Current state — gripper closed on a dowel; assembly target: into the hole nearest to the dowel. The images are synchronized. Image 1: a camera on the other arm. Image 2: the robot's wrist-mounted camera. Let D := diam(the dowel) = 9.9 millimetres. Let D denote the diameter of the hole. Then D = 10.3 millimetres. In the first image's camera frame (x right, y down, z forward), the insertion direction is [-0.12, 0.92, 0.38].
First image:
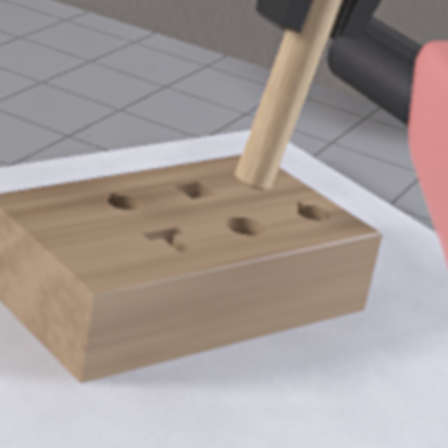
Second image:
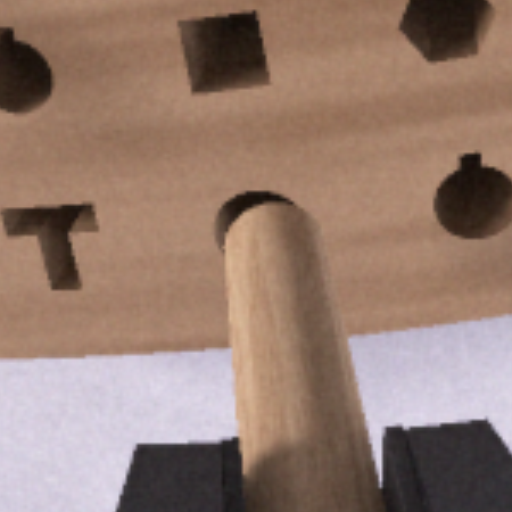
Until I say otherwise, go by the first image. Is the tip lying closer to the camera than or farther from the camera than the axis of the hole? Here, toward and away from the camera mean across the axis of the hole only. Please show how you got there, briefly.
The first image: tip at [252, 183], hole at [245, 226]
The second image: tip at [274, 240], hole at [260, 231]
Let g be the gap along the axis, d the offset away from the first image's camera, and s the offset to the right in the first image
s ≈ -0.3 mm
In the first image it looks 11.1 mm out along the axis: 0.9 g + 0.44 d = 11.1
In the second image it looks 0.6 mm out along the axis: 0.48 g - 0.82 d + 0.31 s = 0.6
Solving: g = 9.9 mm, d = 5.0 mm
So: Farther

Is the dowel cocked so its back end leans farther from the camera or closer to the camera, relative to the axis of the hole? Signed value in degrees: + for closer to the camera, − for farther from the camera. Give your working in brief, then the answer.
If it were straight, the dowel would be seen about 66° from end-on
It's seen about 72° from end-on
Its back end leans 72 - 66 = 6° farther from the camera, so its tip points closer to the camera
So: -6
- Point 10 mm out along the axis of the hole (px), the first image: [251, 191]
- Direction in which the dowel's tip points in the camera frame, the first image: [-0.28, 0.91, 0.31]
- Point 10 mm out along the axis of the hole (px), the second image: [248, 276]
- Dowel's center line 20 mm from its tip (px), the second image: [289, 345]
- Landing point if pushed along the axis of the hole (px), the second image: [284, 198]
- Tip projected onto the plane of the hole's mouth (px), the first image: [245, 217]

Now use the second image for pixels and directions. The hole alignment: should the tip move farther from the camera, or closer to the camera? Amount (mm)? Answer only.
4.8 mm farther

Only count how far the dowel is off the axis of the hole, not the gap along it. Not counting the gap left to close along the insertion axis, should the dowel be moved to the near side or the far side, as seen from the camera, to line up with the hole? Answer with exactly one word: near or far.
far

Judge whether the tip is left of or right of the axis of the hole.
Right
